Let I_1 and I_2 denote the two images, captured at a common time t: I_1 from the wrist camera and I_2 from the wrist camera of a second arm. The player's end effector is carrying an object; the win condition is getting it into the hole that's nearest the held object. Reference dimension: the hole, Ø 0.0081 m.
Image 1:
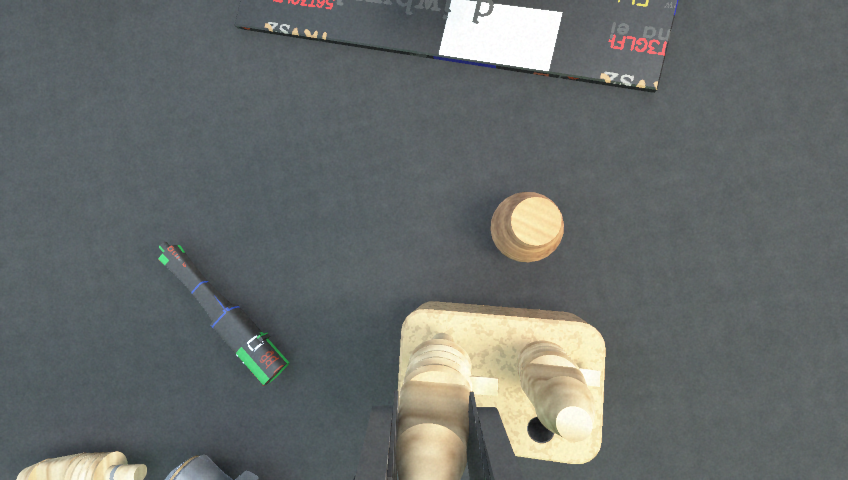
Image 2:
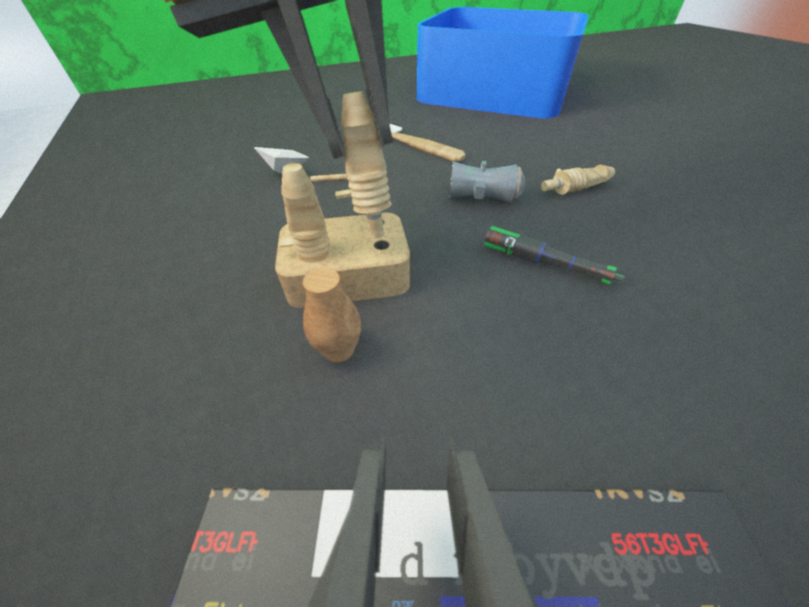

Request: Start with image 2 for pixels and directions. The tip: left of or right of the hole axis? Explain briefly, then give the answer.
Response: Tip at [377, 235], hole at [381, 245]
Gap along the axis ≈ 11.1 mm
Pushed straight in, it lands at [378, 253]
Its miss has a component of 3.3 px left
Scale that way ≈ 1.92 px/mm
Offset = 3.3 / 1.92 = 1.7 mm
So: left
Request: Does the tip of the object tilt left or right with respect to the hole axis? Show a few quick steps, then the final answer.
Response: Tip at [377, 235]
50 mm back along its center line: [358, 122]
If it were straight, that would be at [368, 128]
The difference has a component of 10.8 px left
At about 2.54 px/mm, that's 10.8 / 2.54 = 4.3 mm
Its rear end leans asin(4.3 / 50) = 5° that way, so its tip points right
So: right
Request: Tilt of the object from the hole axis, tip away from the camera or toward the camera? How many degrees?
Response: toward, 12°
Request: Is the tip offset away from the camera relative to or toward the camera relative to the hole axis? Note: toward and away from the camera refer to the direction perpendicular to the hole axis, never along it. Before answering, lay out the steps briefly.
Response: Image 2: tip at [377, 235], hole at [381, 245]
Image 1: tip at [442, 342], hole at [438, 354]
Let g be the gap along the axis, d the offset away from image 2's camera, and s the offset to the right in image 2
s ≈ -1.7 mm
In image 2 it looks 4.6 mm out along the axis: 0.79 g + 0.61 d = 4.6
In image 1 it looks -3.9 mm out along the axis: 0.27 g + 0.92 d + 0.28 s = -3.9
Solving: g = 11.2 mm, d = -7.0 mm
So: toward
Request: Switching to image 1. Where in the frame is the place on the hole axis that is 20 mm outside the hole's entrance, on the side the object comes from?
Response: [430, 371]
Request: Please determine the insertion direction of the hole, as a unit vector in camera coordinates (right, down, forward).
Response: [0.17, 0.04, 0.99]
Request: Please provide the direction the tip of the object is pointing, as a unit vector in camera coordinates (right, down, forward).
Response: [0.11, -0.18, 0.98]
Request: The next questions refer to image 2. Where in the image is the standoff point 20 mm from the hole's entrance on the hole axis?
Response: [379, 211]
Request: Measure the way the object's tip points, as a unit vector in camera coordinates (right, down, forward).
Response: [0.11, 0.81, 0.58]
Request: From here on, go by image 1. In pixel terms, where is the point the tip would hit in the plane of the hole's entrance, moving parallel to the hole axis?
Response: [445, 335]
